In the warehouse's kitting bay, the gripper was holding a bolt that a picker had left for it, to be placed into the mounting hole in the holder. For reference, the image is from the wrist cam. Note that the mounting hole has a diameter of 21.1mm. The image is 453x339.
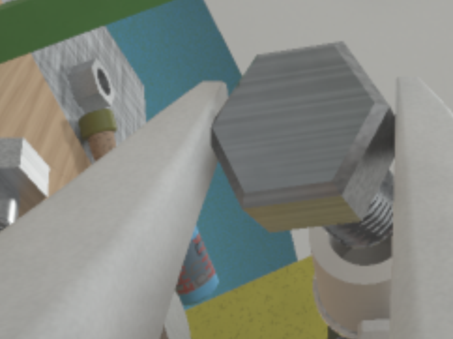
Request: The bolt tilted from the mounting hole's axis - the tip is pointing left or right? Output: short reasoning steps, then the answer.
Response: Tip at (363, 207)
50 mm back along its center line: (293, 116)
If it were straight, that would be at (349, 61)
The difference has a component of 59.3 px left
At about 5.31 px/mm, that's 59.3 / 5.31 = 11.2 mm
Its rear end leans asin(11.2 / 50) = 13° that way, so its tip points right
Final answer: Right
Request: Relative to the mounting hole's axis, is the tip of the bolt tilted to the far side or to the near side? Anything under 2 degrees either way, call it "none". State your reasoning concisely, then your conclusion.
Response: Tip at (363, 207)
50 mm back along its center line: (293, 116)
If it were straight, that would be at (349, 61)
The difference has a component of 40.8 px to the near side
At about 3.93 px/mm, that's 40.8 / 3.93 = 10.4 mm
Its rear end leans asin(10.4 / 50) = 12° that way, so its tip points to the far side
Final answer: Far side
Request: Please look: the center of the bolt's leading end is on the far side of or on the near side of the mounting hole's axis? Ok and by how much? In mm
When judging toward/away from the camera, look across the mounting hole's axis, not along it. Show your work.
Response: Tip at (363, 207), mounting hole at (367, 227)
Gap along the axis ≈ 17.1 mm
Pushed straight in, it lands at (367, 246)
Its miss has a component of 18.6 px to the near side
Scale that way ≈ 3.55 px/mm
Offset = 18.6 / 3.55 = 5.2 mm
Final answer: Near side, 5.2 mm
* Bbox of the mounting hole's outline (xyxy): [327, 192, 408, 265]
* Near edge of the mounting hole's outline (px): (371, 265)
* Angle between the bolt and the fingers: 59 degrees
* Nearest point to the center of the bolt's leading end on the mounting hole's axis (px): (364, 188)
